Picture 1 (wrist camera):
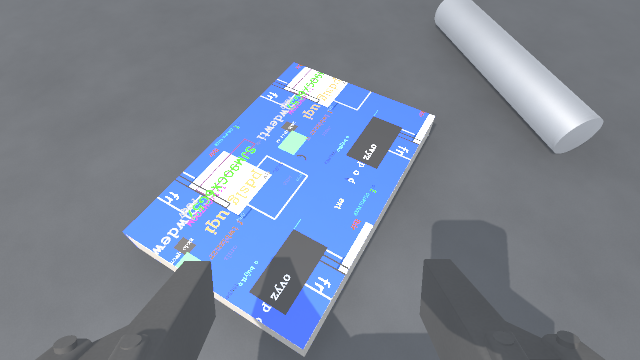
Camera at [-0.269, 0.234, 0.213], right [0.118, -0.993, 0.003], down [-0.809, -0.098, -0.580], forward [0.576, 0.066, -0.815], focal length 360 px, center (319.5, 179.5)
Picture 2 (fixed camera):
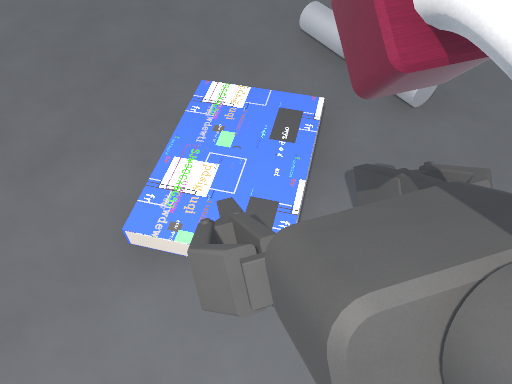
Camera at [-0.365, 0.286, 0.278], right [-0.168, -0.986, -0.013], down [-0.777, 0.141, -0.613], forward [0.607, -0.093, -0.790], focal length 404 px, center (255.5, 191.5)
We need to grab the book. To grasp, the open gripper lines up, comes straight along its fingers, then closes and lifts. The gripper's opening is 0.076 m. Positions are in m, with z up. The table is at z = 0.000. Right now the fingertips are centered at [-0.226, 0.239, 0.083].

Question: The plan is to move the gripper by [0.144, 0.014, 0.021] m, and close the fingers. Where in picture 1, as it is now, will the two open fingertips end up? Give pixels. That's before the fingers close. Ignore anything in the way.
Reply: [255, 16] and [393, 15]

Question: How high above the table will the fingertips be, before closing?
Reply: 0.104 m

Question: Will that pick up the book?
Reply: No.
